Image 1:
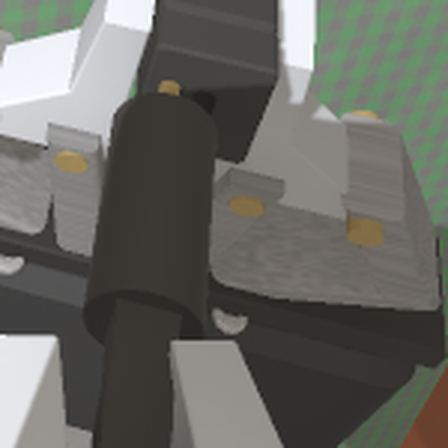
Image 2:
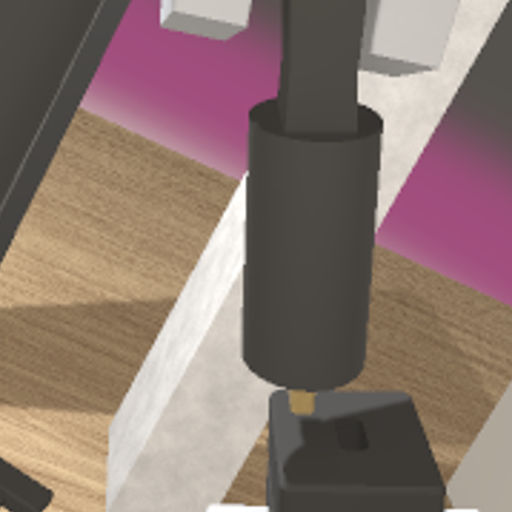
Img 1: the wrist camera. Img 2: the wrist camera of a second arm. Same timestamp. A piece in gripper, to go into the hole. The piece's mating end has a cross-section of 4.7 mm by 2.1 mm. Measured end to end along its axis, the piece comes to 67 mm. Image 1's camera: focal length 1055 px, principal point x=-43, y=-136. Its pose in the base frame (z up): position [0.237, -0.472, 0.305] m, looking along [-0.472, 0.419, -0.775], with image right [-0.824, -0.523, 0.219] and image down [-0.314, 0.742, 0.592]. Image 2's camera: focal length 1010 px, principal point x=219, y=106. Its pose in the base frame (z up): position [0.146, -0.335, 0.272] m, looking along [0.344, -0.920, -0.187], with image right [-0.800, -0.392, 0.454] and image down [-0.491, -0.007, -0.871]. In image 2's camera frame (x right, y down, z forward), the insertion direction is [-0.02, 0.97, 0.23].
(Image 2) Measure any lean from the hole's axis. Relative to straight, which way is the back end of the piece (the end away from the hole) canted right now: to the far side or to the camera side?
Camera side
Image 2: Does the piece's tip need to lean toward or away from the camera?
It needs to lean toward the camera.
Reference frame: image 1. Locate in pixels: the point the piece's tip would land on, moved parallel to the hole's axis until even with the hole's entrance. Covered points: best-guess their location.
x=168, y=82
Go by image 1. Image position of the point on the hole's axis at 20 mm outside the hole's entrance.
x=192, y=268
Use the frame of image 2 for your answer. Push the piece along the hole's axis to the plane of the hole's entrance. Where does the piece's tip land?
x=299, y=416
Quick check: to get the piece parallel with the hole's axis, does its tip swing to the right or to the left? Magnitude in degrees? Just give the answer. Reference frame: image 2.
1 degree right
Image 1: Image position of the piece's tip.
x=167, y=94
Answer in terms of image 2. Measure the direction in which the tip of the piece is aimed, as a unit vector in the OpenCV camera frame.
[-0.02, 0.95, 0.30]
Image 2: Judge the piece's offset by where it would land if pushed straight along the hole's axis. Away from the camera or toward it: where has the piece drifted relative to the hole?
Away from it
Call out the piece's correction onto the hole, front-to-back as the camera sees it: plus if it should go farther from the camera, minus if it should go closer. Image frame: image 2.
-2.1 mm
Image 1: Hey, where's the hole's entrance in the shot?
x=201, y=108
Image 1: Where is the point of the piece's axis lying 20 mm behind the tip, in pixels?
x=149, y=265
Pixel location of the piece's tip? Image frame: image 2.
x=300, y=399
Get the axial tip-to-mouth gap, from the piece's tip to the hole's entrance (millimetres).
1.7
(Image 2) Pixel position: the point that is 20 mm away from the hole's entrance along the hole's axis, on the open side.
x=363, y=211
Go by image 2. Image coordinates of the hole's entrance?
x=351, y=434
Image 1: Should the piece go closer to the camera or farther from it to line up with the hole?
Farther
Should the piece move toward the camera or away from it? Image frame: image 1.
away
